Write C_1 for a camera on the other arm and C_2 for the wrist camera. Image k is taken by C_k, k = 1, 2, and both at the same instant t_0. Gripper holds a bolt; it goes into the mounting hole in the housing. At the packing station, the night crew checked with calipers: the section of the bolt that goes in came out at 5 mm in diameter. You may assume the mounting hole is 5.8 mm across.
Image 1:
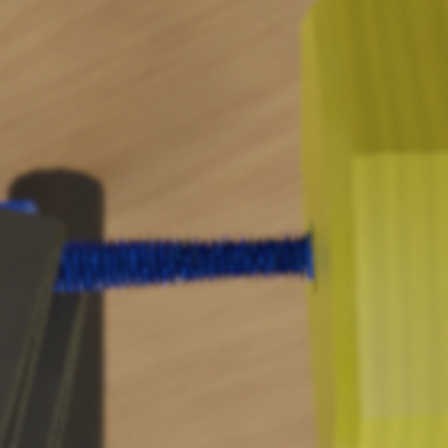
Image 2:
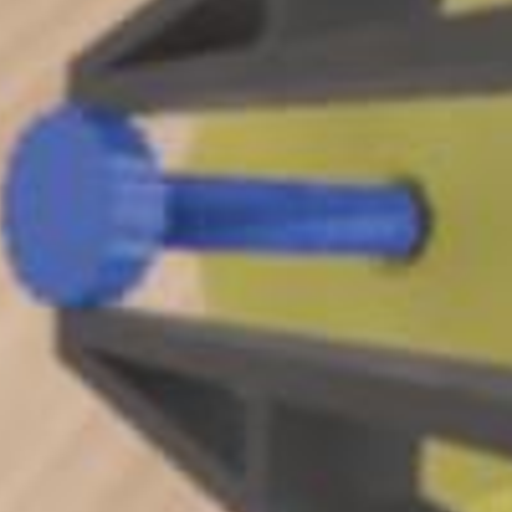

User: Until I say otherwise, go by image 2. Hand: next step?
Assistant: It's lined up and straight, so push it straight in.
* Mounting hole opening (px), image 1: (313, 255)
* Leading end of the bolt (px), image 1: (312, 255)
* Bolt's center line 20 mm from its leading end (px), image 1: (87, 265)
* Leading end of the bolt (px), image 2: (390, 221)
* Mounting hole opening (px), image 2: (392, 221)
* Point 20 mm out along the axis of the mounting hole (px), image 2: (164, 211)
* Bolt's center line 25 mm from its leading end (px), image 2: (97, 208)
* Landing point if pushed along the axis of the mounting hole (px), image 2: (392, 221)
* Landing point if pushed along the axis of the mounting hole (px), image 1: (313, 255)
